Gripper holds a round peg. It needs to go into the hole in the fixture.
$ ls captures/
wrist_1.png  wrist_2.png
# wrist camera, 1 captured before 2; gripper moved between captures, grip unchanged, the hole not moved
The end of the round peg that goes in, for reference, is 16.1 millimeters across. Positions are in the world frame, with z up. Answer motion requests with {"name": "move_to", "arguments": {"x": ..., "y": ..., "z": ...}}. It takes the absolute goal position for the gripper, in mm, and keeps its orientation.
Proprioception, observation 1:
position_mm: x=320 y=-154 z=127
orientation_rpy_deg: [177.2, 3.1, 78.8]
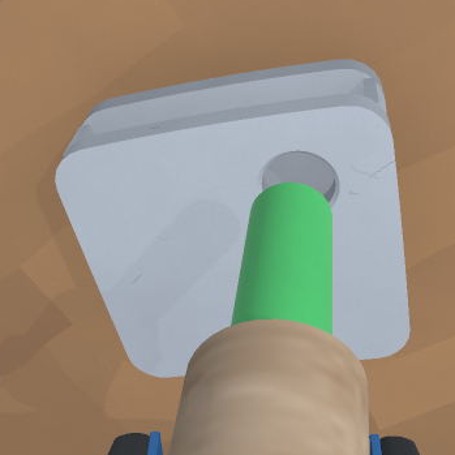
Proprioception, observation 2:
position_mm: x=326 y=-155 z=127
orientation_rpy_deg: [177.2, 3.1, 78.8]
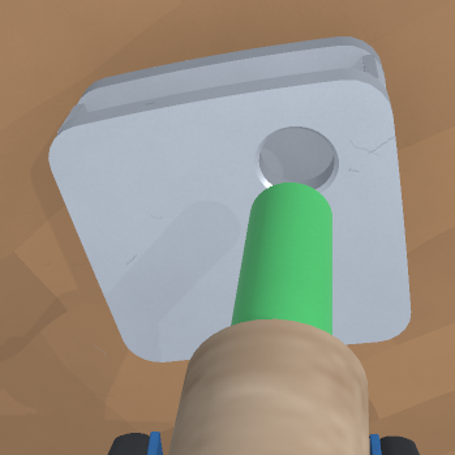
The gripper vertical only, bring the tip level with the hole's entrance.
{"name": "move_to", "arguments": {"x": 326, "y": -155, "z": 92}}

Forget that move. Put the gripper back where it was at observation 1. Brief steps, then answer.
Now at x=326 y=-155 z=127
Move by x=-6 y=1 z=0
x: 326 - 6 = 320
y: -155 + 1 = -154
z: 127 + 0 = 127
Answer: {"name": "move_to", "arguments": {"x": 320, "y": -154, "z": 127}}
